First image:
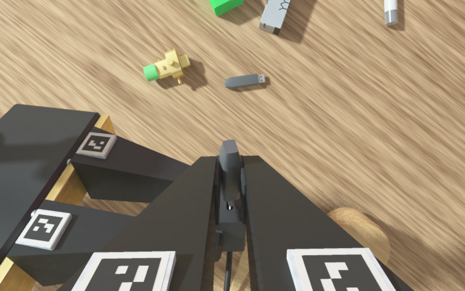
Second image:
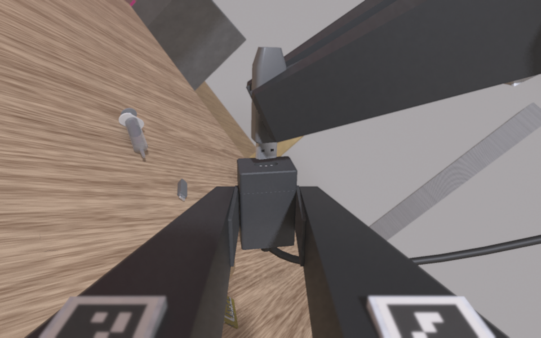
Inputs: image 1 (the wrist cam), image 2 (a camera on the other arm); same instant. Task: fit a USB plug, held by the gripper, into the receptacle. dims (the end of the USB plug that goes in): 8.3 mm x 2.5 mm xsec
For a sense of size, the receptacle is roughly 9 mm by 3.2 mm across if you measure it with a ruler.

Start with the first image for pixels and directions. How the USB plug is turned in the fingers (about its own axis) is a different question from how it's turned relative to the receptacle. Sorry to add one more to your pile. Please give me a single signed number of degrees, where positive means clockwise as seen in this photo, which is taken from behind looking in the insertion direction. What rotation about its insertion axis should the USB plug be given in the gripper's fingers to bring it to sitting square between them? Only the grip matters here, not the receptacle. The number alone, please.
12
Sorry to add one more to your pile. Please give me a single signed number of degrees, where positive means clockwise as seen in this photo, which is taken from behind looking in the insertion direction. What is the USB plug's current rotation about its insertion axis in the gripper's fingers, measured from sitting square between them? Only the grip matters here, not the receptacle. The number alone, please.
-12
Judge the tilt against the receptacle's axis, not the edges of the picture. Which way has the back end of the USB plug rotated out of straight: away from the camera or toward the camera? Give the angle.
Toward the camera, 2°
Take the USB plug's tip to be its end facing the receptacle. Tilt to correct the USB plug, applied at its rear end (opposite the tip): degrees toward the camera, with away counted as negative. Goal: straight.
-2°
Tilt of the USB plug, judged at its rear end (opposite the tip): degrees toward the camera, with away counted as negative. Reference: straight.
2°
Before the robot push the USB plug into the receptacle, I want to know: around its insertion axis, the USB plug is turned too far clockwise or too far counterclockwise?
Too far counterclockwise
